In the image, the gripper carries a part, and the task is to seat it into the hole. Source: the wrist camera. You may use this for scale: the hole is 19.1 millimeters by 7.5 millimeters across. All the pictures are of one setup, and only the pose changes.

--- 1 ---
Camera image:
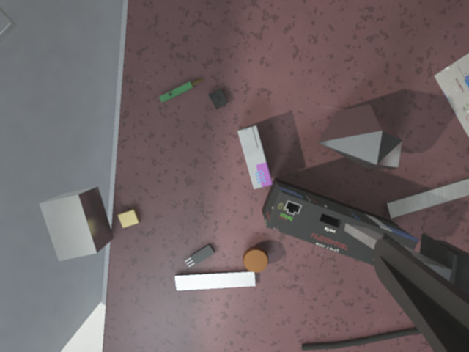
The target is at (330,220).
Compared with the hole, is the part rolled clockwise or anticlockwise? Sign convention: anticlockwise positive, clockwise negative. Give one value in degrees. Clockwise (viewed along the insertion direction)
8
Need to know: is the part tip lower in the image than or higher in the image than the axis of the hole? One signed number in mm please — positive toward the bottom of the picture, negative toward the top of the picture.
-10.1
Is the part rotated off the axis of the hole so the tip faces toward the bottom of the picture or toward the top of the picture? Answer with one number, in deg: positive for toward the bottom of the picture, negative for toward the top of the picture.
8
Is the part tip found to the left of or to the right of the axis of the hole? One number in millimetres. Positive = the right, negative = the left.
4.1
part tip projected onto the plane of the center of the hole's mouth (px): (335,209)
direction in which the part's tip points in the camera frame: [0.04, -0.03, 1.00]

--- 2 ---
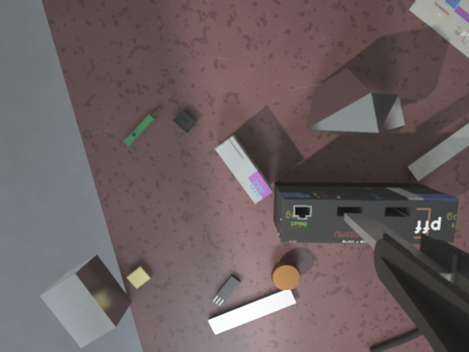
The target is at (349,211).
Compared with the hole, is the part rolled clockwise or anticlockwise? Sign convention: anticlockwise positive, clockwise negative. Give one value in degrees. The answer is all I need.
0
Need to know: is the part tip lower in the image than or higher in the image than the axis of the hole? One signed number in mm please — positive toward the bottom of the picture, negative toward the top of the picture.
0.0
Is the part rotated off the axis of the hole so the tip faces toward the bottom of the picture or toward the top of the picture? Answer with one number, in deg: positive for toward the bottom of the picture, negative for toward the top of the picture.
0
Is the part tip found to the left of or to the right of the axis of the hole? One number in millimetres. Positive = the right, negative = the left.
0.0
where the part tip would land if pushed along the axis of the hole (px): (349,211)
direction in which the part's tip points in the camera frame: [0.03, -0.17, 0.99]

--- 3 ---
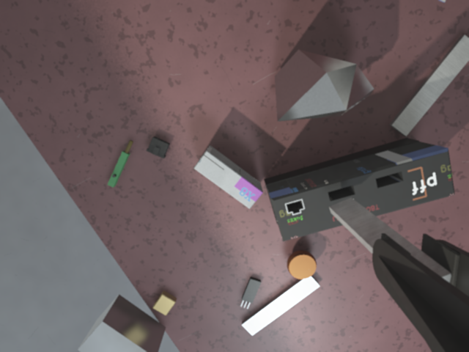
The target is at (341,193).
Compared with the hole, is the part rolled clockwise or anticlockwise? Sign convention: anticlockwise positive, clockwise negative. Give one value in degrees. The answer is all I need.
5
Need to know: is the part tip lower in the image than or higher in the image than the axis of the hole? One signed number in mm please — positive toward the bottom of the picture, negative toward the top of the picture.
5.1
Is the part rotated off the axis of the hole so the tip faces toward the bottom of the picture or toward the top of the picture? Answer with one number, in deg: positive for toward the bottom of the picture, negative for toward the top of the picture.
-4
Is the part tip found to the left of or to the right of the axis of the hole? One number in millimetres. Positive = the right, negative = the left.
-4.0
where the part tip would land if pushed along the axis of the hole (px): (335,199)
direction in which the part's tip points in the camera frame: [-0.12, -0.30, 0.95]

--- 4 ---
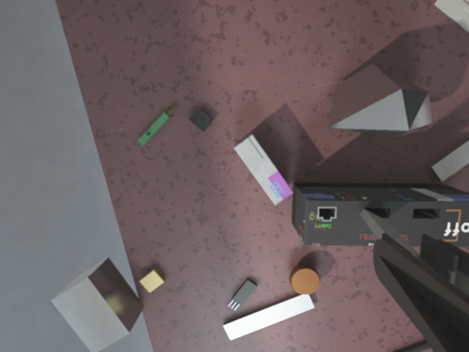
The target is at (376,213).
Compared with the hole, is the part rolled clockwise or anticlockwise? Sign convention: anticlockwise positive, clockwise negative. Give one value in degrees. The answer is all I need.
-27
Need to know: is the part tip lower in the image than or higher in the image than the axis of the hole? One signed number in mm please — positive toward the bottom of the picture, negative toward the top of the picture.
1.7
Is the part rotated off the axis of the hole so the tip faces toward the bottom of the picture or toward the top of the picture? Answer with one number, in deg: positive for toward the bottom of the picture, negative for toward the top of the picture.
0
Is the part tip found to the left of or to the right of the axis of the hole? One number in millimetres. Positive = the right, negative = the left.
-4.8
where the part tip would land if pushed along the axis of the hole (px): (369,215)
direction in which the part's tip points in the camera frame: [0.18, -0.16, 0.97]

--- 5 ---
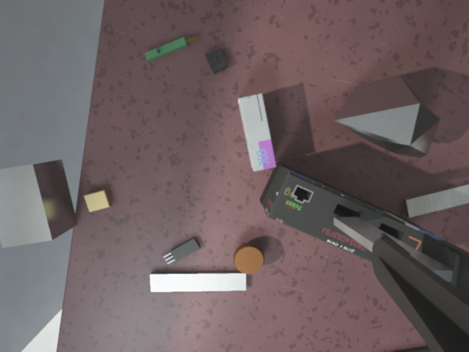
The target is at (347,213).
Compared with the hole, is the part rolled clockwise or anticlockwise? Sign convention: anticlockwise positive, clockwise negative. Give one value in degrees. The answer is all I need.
24
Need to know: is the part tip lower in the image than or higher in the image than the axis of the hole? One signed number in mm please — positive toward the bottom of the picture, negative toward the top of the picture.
4.8
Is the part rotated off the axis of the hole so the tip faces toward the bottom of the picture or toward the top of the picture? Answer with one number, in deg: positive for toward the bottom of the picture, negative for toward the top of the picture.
2
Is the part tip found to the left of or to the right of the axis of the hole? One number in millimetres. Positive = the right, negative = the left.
-2.0
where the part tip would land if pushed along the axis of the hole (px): (344,219)
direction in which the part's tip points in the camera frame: [-0.07, -0.12, 0.99]

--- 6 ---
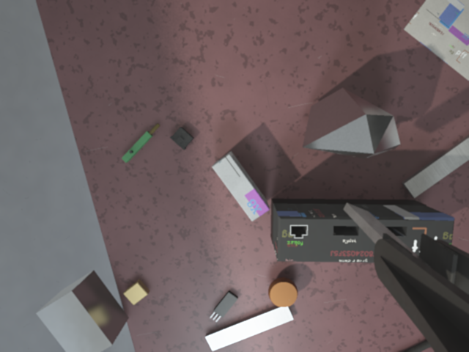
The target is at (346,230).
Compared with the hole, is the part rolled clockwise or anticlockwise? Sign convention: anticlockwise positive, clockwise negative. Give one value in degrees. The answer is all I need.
-22
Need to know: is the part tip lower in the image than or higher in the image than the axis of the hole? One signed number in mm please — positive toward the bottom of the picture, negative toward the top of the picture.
-19.2
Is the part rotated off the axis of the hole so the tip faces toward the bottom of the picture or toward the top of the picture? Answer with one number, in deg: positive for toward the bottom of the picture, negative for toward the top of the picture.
-5
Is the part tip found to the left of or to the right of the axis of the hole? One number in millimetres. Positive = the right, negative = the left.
2.0
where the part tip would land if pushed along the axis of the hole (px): (350,206)
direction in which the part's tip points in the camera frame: [0.02, -0.24, 0.97]

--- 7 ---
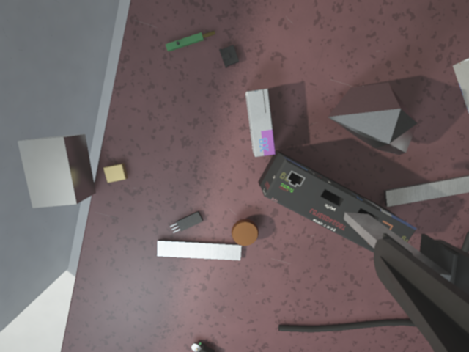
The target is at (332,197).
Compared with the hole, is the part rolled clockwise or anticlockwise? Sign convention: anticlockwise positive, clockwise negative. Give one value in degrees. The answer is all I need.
23
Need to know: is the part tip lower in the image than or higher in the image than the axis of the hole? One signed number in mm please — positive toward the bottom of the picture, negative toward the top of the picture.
2.4
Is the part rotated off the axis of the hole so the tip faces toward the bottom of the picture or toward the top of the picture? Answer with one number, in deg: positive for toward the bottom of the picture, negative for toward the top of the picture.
2
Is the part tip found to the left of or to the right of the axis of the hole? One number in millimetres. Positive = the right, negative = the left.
4.0
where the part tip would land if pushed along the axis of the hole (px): (336,200)
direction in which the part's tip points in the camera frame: [0.03, -0.17, 0.99]
